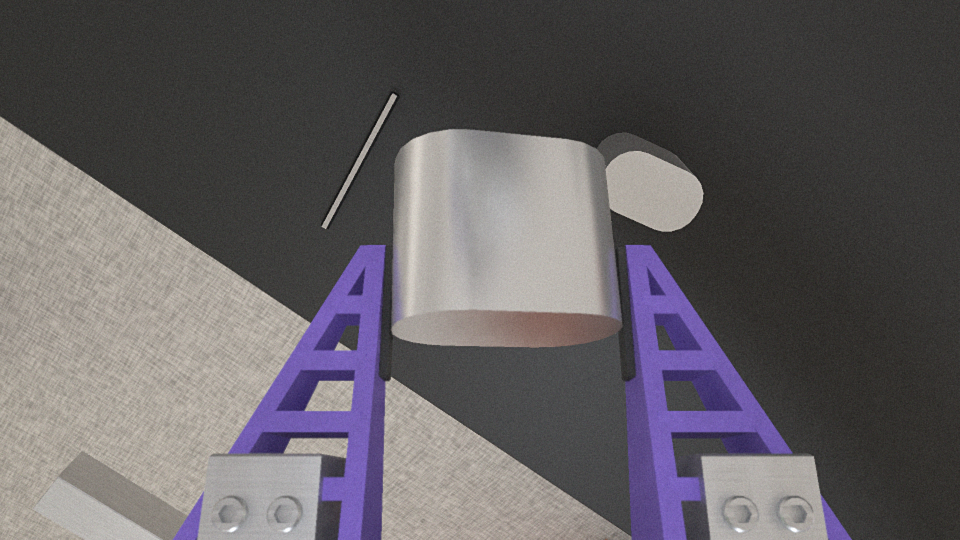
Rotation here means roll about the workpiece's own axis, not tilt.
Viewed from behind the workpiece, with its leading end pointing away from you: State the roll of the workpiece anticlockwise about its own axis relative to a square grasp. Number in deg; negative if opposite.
-13

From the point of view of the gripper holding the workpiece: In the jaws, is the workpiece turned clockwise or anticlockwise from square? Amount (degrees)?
clockwise, 13 degrees
